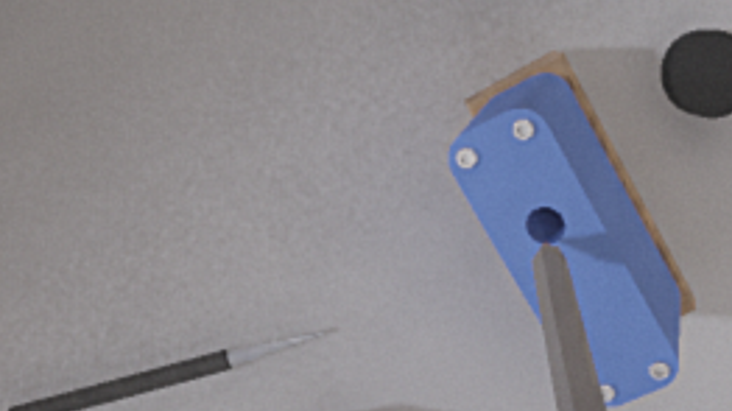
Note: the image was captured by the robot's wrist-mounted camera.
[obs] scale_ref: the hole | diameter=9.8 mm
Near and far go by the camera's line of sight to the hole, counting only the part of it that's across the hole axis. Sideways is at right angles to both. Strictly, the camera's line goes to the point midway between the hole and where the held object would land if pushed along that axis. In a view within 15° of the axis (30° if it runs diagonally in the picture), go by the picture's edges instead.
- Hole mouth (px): (545, 225)
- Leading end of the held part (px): (545, 244)
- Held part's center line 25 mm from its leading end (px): (554, 286)
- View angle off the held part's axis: 22°
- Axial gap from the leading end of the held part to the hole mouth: 4.0 mm
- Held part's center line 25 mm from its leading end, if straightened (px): (528, 287)
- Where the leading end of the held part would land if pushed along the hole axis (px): (548, 237)
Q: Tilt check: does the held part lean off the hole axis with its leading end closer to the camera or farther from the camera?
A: Farther
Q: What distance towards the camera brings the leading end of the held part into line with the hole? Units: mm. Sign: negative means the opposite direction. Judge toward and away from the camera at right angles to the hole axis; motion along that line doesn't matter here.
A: 2.7
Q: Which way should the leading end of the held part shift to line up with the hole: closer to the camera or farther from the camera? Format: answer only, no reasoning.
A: Closer
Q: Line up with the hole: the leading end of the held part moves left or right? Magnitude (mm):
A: 1.7 mm left
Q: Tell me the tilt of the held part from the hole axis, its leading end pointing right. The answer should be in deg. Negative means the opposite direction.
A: -12
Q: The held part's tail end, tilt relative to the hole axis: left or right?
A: Right
